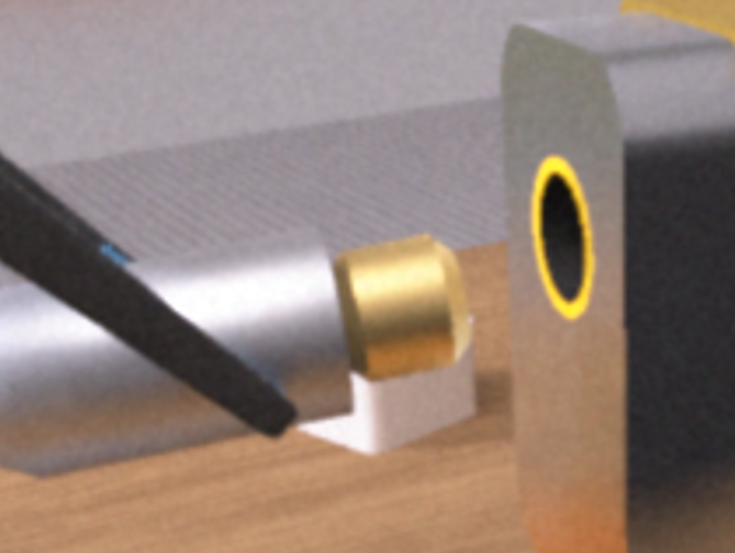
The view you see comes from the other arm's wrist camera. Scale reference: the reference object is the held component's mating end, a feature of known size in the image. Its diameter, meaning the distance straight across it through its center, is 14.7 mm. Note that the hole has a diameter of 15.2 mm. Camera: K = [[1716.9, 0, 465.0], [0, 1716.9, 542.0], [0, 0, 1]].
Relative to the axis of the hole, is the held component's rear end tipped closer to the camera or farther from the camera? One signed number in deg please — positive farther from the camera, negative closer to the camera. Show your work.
If it were straight, the held component would be seen about 73° from end-on
It's seen about 82° from end-on
Its rear end leans 82 - 73 = 9° farther from the camera, so its leading end points closer to the camera
Answer: 9
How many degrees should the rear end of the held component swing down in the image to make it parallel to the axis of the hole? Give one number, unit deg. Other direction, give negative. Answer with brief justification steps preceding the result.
Leading end at (459, 296)
30 mm back along its center line: (191, 350)
If it were straight, that would be at (191, 336)
The difference has a component of 14.4 px down in the image
At about 9.38 px/mm, that's 14.4 / 9.38 = 1.5 mm
Its rear end leans asin(1.5 / 30) = 3° that way, so its leading end points up in the image
Answer: -3
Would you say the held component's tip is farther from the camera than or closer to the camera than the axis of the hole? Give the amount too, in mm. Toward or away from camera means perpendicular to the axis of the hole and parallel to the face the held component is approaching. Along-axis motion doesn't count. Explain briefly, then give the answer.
Leading end at (459, 296), hole at (562, 238)
Gap along the axis ≈ 14.2 mm
Pushed straight in, it lands at (578, 279)
Its miss has a component of 11.2 px closer to the camera
Scale that way ≈ 3.07 px/mm
Offset = 11.2 / 3.07 = 3.6 mm
Answer: closer, 3.6 mm
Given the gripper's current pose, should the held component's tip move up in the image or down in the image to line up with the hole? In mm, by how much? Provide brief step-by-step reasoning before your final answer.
Leading end at (459, 296), hole at (562, 238)
Gap along the axis ≈ 14.2 mm
Pushed straight in, it lands at (578, 279)
Its miss has a component of 43.0 px down in the image
Scale that way ≈ 8.89 px/mm
Offset = 43.0 / 8.89 = 4.8 mm
Answer: up, 4.8 mm
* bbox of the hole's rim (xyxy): [538, 171, 587, 303]
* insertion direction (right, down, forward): [0.95, -0.18, 0.27]
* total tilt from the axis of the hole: 9°
